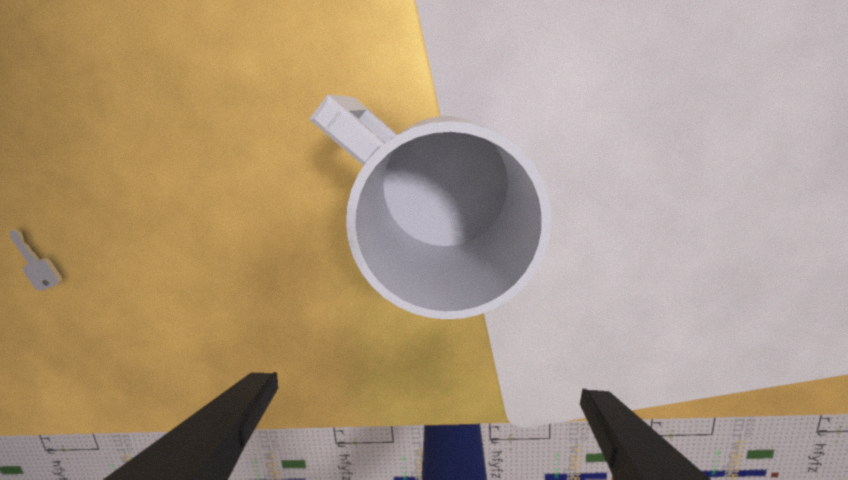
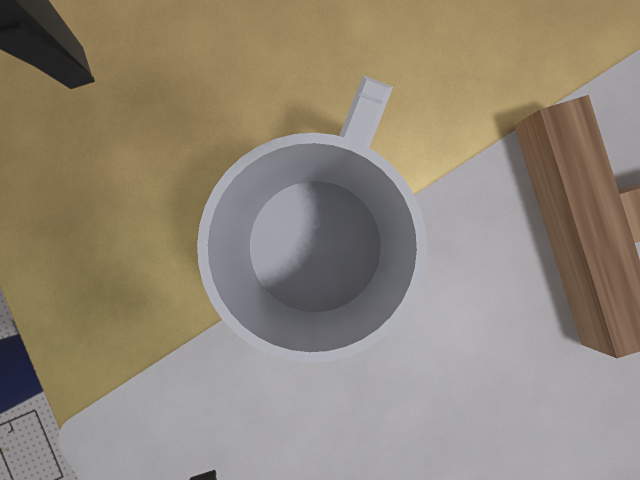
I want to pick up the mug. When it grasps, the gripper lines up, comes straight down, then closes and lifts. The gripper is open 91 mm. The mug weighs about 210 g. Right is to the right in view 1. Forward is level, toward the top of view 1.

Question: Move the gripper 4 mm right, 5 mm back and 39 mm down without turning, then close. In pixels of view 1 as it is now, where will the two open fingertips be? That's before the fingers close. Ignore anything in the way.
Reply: (326, 329) and (558, 341)

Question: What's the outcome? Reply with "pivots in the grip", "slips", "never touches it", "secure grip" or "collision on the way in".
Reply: never touches it
